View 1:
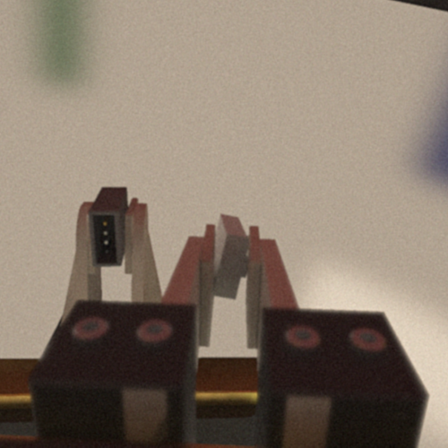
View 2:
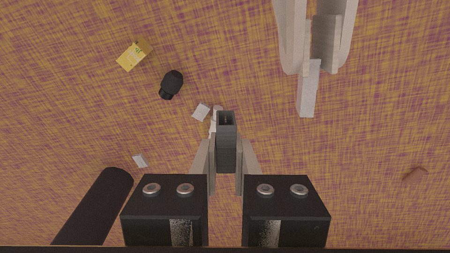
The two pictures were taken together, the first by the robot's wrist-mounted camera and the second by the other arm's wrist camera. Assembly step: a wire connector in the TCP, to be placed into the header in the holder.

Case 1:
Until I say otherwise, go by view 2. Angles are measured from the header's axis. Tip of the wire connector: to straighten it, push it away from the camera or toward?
Away

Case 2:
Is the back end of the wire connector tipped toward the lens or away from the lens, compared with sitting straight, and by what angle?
Away from the lens, 6.2°

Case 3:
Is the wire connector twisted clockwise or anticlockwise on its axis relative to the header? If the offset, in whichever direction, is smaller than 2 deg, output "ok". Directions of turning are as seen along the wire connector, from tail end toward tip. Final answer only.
Clockwise

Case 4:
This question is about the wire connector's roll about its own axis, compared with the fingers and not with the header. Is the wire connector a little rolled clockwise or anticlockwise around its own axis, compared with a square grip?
Clockwise

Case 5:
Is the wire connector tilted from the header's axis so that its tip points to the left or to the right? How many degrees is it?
Right, 2.2 deg

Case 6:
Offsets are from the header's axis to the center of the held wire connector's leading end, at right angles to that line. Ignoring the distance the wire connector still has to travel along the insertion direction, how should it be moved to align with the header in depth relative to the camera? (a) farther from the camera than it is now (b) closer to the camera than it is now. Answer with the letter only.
b

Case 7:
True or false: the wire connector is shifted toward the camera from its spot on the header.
False
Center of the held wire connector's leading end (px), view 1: (223, 238)
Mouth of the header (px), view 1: (105, 239)
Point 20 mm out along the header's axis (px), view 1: (92, 272)
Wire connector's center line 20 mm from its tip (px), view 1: (230, 262)
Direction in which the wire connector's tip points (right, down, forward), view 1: [-0.08, -0.23, 0.97]
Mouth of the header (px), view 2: (225, 117)
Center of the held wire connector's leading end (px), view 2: (303, 112)
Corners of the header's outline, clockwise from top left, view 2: (218, 111), (231, 111), (233, 124), (218, 125)
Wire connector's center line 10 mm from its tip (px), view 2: (306, 90)
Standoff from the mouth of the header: 1.8 mm
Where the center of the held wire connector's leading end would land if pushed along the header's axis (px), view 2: (303, 116)
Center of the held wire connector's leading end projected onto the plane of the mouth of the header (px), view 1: (223, 236)

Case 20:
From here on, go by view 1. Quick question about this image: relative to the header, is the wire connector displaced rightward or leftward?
It's displaced rightward.

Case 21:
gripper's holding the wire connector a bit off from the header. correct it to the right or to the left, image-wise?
to the left

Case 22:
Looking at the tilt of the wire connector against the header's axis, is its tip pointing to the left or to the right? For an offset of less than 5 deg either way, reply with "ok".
ok
